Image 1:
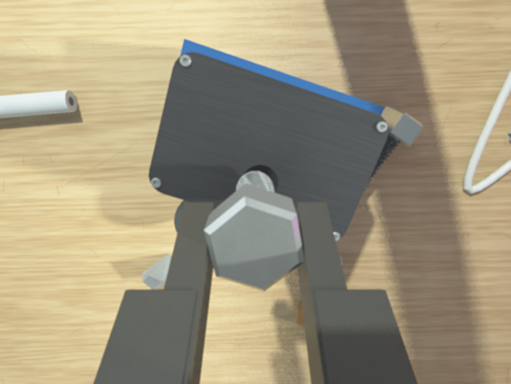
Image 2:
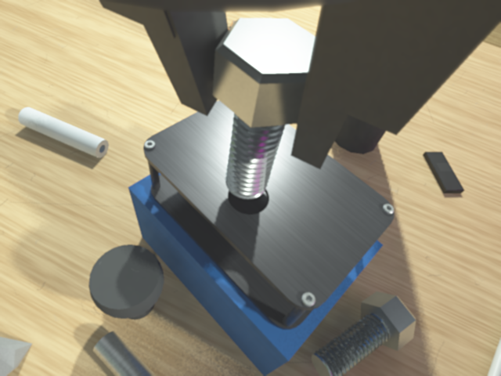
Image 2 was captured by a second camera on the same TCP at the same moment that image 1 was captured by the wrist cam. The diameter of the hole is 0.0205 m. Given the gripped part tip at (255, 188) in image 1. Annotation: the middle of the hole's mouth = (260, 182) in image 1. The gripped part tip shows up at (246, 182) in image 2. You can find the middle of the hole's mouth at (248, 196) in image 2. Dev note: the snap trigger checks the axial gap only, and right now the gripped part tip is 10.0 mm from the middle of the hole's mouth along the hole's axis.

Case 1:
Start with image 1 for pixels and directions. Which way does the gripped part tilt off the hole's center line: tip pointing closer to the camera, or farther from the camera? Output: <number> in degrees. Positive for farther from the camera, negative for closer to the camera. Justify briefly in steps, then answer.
If it were straight, the gripped part would be seen about 17° from end-on
It's seen about 17° from end-on
Its rear end leans 17 - 17 = 0°
Final answer: 0

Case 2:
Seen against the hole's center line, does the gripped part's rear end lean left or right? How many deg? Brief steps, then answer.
Tip at (255, 188)
50 mm back along its center line: (255, 226)
If it were straight, that would be at (255, 226)
The difference has a component of 0.0 px left
At about 2.59 px/mm, that's 0.0 / 2.59 = 0.0 mm
Its rear end leans asin(0.0 / 50) = 0° that way
Final answer: 0°

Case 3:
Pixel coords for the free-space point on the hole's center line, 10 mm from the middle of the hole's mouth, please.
(260, 188)

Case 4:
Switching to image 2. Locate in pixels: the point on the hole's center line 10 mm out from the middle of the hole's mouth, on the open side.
(251, 184)

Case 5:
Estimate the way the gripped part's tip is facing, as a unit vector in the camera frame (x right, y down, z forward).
[-0.14, 0.57, 0.81]

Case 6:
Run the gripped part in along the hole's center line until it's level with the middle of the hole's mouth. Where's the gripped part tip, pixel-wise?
(243, 194)

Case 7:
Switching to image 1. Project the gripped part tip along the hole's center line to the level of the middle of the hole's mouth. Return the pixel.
(255, 183)
